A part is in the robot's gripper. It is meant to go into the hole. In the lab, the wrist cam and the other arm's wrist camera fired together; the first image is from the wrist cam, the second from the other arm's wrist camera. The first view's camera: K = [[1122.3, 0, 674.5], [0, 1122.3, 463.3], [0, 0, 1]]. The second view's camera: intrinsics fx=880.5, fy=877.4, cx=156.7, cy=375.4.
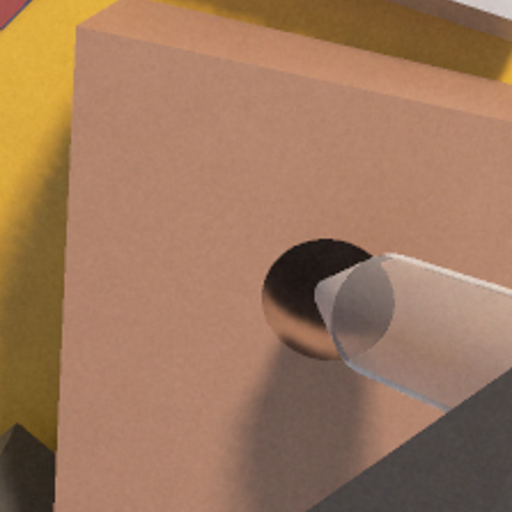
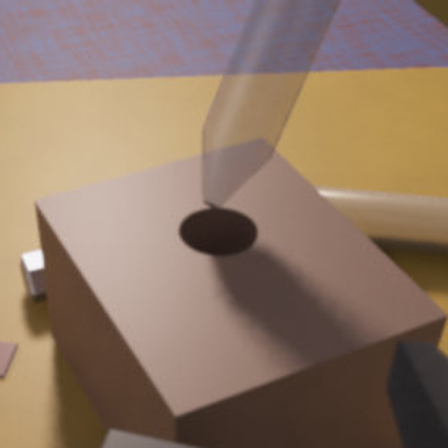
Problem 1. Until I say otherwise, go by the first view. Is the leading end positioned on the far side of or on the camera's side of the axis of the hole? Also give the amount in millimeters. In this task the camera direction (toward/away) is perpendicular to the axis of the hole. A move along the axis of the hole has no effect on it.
3.8 mm to the camera's side
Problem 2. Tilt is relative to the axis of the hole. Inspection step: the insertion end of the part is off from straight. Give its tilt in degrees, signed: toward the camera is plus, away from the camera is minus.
-4°
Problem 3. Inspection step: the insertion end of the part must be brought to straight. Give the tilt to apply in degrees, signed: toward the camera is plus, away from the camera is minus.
4°
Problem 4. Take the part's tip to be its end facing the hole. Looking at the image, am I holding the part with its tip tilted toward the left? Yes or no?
Yes
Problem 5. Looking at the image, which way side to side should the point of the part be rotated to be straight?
Right
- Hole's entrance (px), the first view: (329, 301)
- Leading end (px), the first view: (327, 293)
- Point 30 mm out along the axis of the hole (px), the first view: (332, 359)
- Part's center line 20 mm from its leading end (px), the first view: (391, 318)
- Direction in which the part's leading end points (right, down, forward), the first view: [-0.72, -0.30, 0.62]
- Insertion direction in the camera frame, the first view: [-0.28, -0.44, 0.85]
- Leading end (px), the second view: (210, 204)
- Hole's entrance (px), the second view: (218, 231)
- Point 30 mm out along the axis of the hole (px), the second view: (223, 142)
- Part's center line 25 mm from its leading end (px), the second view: (245, 123)
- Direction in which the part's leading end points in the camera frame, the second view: [-0.36, 0.84, 0.40]
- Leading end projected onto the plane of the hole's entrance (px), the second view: (209, 225)
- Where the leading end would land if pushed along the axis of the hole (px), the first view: (327, 281)
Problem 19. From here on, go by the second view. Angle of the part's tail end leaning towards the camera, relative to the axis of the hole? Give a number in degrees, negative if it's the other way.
-23
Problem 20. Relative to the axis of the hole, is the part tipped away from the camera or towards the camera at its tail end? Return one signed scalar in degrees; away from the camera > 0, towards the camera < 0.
+23
